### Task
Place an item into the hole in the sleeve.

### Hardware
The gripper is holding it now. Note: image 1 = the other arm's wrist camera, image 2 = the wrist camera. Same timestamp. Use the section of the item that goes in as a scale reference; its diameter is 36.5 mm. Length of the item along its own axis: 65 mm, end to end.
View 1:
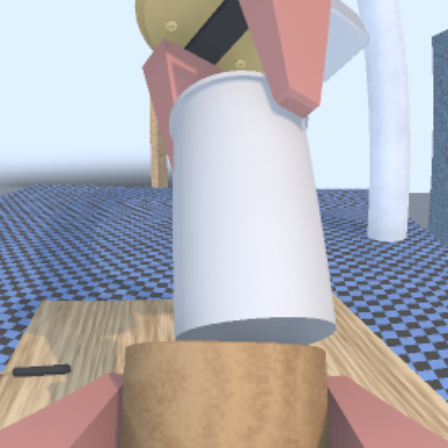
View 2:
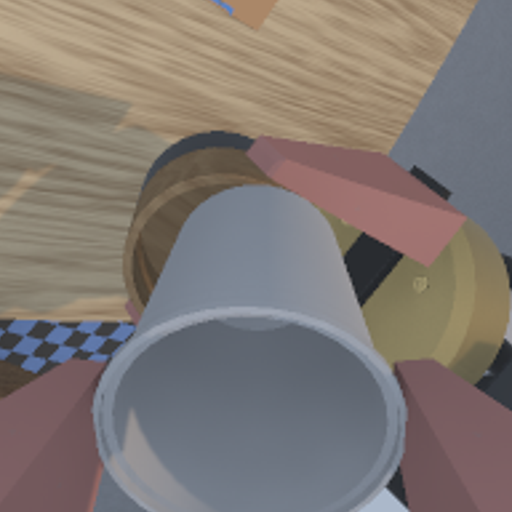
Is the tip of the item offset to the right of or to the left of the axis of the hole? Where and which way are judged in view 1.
Right
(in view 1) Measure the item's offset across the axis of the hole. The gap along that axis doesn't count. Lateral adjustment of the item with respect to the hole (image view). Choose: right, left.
Left
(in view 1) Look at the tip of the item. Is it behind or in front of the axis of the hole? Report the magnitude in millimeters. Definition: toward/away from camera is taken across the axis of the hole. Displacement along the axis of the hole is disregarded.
In front, 3.8 mm
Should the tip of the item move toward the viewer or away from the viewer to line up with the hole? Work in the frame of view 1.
Away
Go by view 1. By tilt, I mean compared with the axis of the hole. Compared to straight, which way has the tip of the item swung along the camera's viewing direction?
Toward the camera
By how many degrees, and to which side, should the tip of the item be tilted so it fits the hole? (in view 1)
4° to the left
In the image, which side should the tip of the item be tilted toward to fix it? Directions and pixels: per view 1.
Left
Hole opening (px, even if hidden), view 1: [225, 354]
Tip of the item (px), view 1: [256, 339]
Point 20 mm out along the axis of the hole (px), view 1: [226, 275]
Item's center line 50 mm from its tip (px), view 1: [241, 163]
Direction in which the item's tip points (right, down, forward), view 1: [0.06, 0.77, -0.63]
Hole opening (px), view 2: [223, 270]
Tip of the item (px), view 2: [256, 261]
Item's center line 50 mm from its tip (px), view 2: [251, 382]
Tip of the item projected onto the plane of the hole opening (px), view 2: [255, 256]
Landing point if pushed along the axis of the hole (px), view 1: [256, 353]
